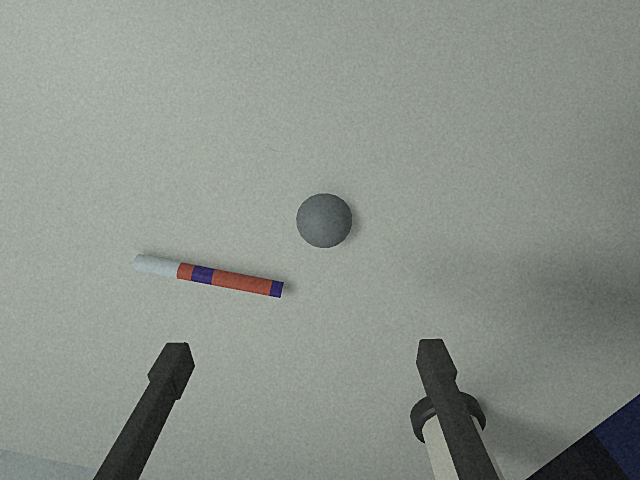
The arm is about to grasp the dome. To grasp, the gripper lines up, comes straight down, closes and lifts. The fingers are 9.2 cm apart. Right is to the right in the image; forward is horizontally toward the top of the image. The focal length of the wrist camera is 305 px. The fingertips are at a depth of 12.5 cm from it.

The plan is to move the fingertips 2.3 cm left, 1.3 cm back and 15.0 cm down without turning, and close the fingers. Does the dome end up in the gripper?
No

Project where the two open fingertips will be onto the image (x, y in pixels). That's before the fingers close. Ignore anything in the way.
(234, 230) and (340, 228)

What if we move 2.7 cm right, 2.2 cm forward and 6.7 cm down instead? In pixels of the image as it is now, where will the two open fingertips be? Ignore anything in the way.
(276, 236) and (438, 232)

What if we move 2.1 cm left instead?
(142, 354) and (365, 351)
